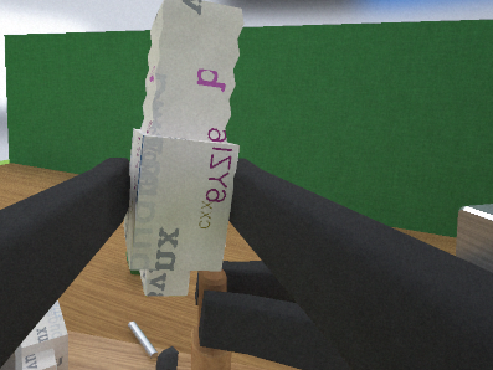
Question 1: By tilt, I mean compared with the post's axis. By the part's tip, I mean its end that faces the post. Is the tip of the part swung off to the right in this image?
No.
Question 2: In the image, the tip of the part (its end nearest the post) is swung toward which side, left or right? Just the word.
left
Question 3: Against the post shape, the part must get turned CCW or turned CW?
CW
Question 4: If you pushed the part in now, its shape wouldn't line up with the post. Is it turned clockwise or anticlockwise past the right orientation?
It's turned anticlockwise past it.
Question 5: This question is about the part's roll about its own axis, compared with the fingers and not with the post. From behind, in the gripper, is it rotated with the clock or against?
against
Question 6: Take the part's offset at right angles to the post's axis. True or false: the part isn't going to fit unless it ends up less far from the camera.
False
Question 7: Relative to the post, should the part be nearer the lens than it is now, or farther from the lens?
Farther
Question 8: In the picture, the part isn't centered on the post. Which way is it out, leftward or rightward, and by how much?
Leftward, 20.3 mm
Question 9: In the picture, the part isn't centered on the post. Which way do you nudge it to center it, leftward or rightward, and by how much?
Rightward, 20.3 mm
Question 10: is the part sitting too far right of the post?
no
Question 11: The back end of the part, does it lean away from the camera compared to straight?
Yes
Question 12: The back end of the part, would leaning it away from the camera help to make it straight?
No
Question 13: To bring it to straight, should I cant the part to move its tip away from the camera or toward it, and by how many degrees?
Tip away from the camera, 3°
